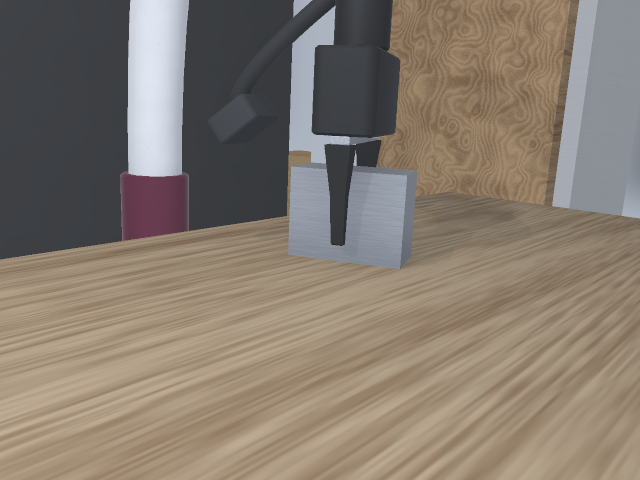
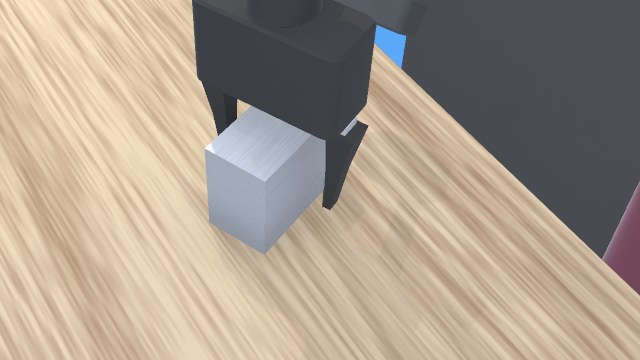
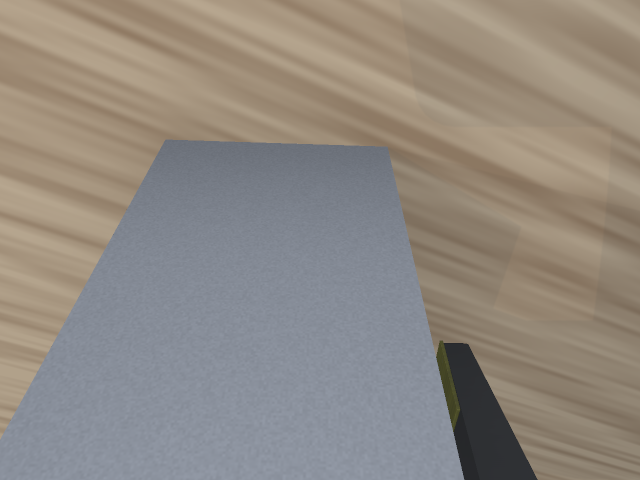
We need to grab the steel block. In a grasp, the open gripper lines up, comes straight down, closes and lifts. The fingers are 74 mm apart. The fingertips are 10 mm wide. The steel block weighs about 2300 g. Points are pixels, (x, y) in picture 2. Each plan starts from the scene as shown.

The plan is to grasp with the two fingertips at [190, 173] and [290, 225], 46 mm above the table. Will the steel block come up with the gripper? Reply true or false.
false

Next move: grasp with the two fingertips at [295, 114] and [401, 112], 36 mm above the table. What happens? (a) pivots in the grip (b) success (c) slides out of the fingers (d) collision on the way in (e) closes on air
d
